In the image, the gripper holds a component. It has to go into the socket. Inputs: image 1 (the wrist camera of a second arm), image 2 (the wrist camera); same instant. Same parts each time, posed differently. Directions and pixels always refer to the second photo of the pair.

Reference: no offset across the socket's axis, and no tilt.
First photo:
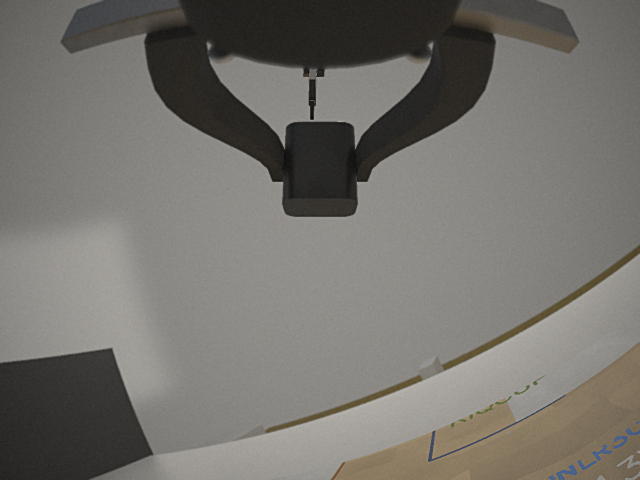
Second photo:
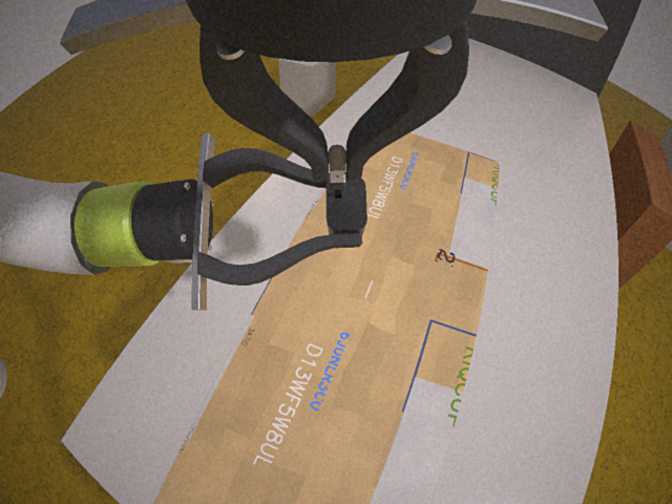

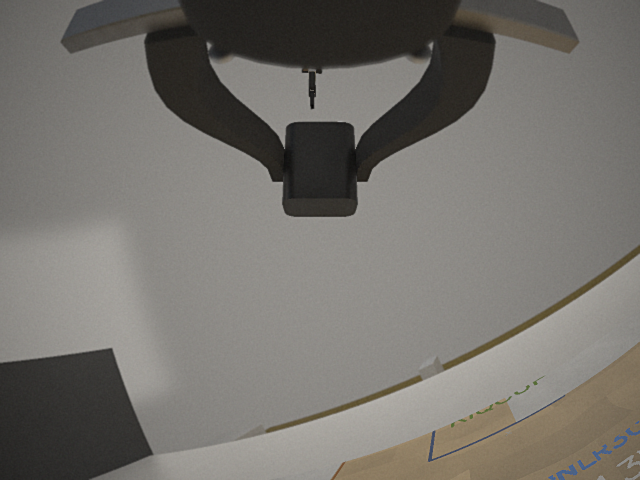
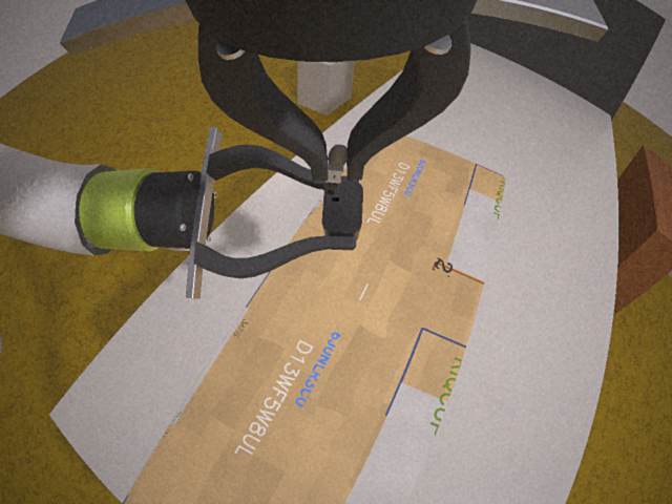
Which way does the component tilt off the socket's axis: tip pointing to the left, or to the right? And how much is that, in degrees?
Left, 5.4 deg
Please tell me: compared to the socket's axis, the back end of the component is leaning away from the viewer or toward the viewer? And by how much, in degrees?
0.0 deg
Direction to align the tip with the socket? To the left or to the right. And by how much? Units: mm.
Right, 2.7 mm
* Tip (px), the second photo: (330, 193)
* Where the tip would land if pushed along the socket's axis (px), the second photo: (330, 199)

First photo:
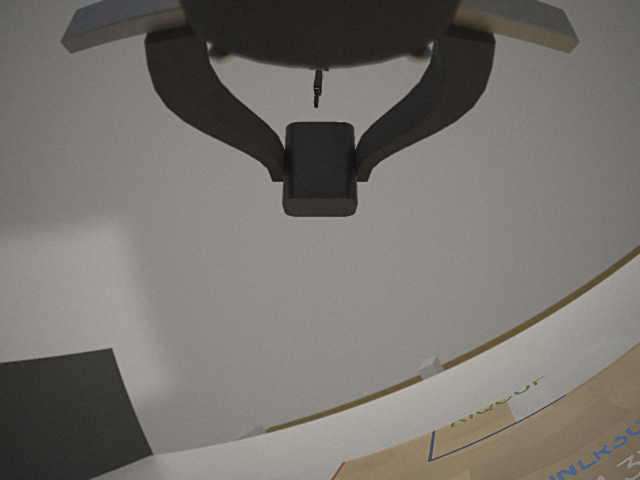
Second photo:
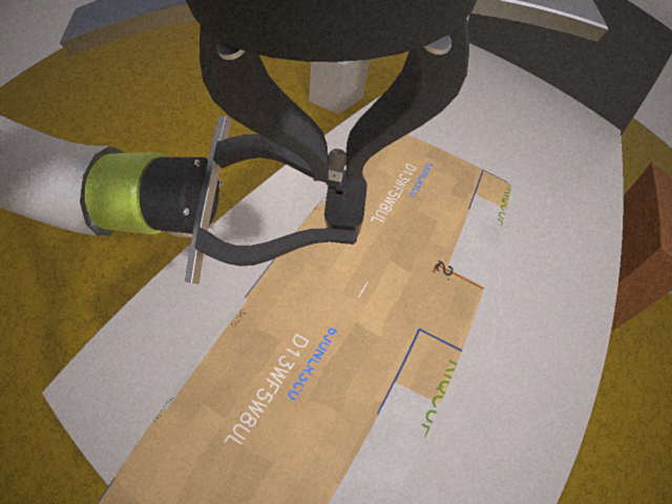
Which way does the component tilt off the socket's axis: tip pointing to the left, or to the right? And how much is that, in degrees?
Left, 3.4 deg
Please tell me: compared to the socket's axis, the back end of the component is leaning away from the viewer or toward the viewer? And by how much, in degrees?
Toward, 4.6 deg
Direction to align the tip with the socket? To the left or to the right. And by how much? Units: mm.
Right, 3.4 mm
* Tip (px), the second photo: (332, 188)
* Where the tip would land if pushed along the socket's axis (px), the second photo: (333, 194)

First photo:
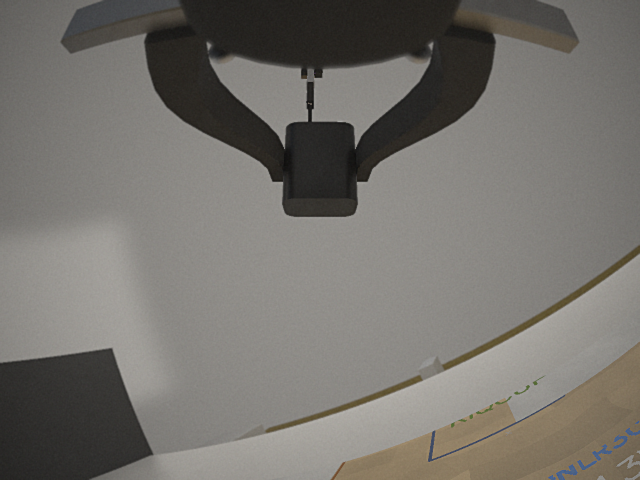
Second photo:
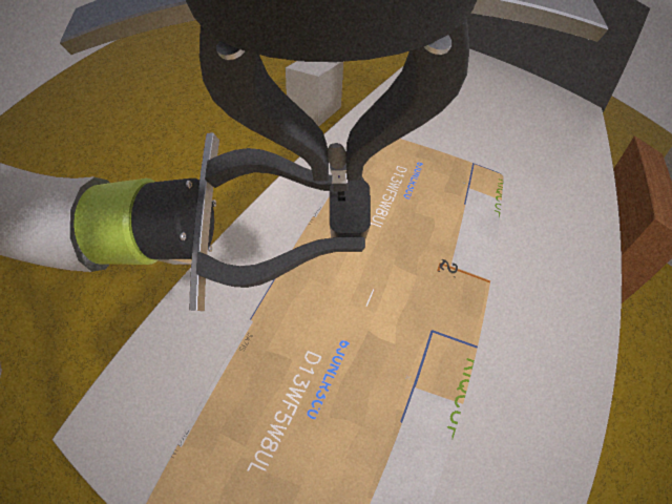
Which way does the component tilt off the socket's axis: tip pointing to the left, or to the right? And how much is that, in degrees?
Right, 2.4 deg
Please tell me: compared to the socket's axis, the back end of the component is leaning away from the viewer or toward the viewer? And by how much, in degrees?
Toward, 0.1 deg
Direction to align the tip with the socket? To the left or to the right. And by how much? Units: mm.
Right, 0.1 mm
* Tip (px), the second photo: (341, 194)
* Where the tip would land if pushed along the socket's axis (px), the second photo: (341, 197)

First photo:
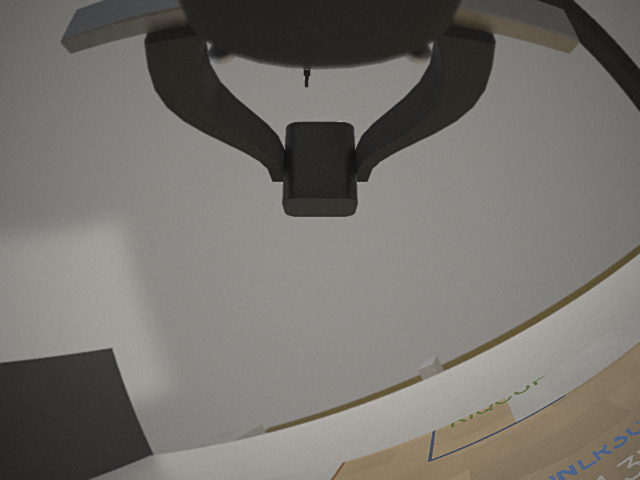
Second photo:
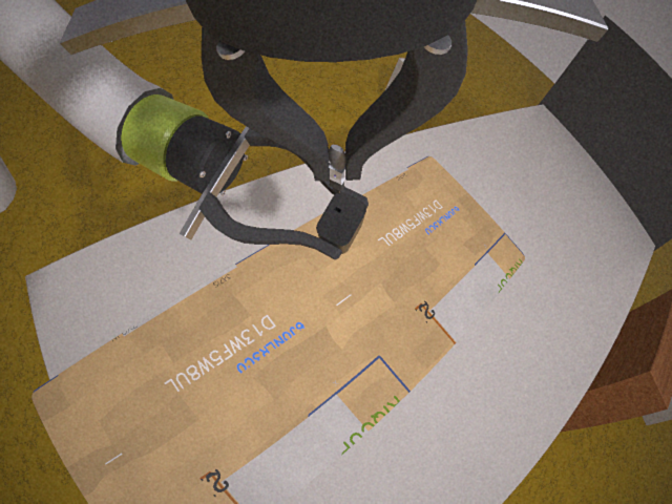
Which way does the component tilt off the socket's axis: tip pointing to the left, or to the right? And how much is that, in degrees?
Left, 0.4 deg
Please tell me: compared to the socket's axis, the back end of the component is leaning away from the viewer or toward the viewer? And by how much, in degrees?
Toward, 0.6 deg
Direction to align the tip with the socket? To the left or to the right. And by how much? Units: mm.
Right, 0.4 mm
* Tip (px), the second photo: (336, 191)
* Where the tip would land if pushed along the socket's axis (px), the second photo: (337, 204)

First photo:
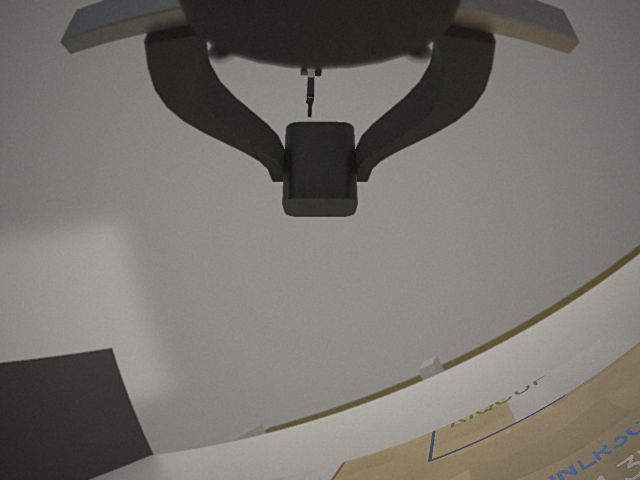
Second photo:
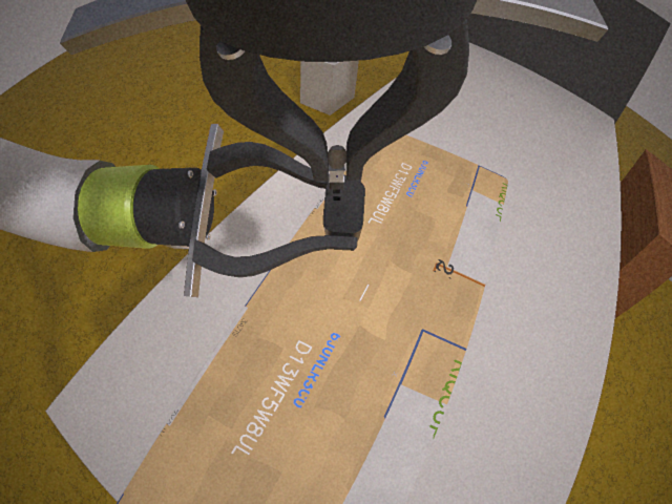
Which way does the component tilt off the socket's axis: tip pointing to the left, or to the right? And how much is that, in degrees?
Left, 1.0 deg
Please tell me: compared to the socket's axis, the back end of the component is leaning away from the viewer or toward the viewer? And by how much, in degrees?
Toward, 0.6 deg
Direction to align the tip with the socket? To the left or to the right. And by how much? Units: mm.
0.0 mm
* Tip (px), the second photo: (336, 192)
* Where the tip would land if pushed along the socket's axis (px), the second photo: (336, 196)
